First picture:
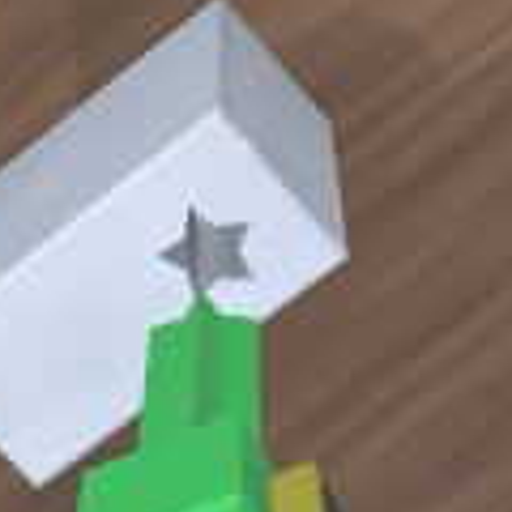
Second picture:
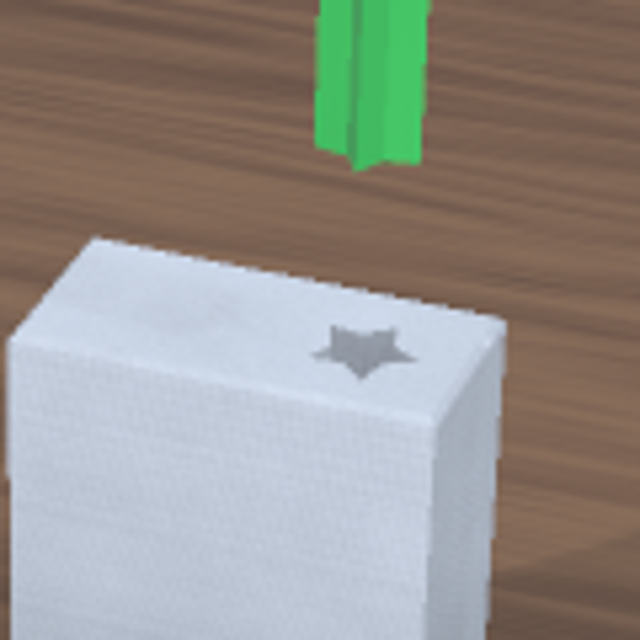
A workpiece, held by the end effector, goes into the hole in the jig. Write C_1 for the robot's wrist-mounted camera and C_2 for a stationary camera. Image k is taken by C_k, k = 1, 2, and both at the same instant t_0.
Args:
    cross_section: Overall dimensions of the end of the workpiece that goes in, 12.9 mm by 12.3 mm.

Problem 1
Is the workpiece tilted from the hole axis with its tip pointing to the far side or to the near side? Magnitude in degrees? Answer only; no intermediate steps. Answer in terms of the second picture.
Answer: 0.3° to the near side

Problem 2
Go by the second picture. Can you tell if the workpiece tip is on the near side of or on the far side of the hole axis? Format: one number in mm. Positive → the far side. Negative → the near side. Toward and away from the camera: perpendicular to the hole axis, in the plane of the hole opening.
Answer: 0.2

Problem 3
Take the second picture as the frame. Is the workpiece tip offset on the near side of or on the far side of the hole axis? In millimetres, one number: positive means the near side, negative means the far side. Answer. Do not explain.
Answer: -0.2

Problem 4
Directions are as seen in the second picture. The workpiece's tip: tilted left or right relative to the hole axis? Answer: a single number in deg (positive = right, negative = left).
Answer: -0.1

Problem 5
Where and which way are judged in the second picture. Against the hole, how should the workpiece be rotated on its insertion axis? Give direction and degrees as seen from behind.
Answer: Anticlockwise 15.1°

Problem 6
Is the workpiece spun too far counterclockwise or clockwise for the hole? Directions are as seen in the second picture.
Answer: Clockwise
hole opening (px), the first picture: (209, 253)
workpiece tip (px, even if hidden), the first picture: (205, 337)
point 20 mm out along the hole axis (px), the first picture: (207, 316)
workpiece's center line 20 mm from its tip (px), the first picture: (202, 414)
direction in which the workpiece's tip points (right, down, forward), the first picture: [0.01, -0.35, 0.94]
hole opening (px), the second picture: (362, 350)
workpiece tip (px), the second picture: (371, 149)
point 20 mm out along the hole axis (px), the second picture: (369, 200)
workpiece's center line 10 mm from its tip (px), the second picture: (375, 70)
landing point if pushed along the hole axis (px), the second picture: (363, 349)
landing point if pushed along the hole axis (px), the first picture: (208, 252)
